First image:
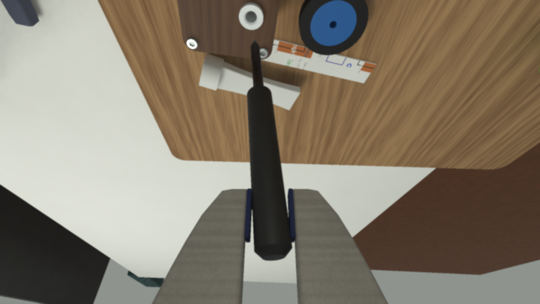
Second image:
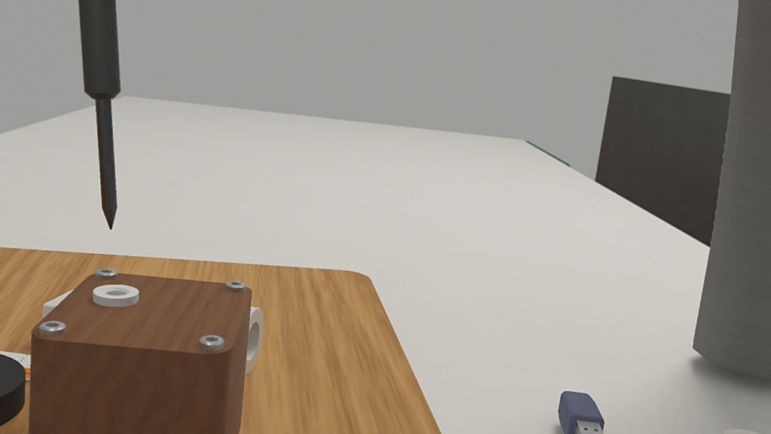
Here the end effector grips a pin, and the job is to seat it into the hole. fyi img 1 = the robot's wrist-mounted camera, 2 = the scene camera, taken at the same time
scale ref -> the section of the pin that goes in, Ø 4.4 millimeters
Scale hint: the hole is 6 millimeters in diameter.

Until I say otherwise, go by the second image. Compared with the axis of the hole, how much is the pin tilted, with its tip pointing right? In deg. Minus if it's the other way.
+6
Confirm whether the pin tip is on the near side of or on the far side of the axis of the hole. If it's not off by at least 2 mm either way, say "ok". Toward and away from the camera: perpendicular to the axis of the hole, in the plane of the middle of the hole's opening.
Far side
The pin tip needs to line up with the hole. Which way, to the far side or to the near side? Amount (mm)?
Near side, 2.5 mm
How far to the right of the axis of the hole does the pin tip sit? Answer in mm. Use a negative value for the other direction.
-2.3
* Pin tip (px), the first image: (254, 40)
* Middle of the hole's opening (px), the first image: (251, 17)
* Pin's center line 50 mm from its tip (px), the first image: (260, 112)
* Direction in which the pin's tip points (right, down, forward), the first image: [-0.09, -0.80, 0.59]
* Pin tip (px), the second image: (110, 229)
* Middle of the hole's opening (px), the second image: (116, 291)
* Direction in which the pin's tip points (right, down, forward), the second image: [-0.02, 0.98, 0.22]
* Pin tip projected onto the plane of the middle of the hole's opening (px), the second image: (108, 288)
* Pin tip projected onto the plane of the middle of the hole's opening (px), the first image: (256, 22)
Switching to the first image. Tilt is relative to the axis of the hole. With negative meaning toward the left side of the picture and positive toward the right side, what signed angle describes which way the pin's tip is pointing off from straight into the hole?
-6°
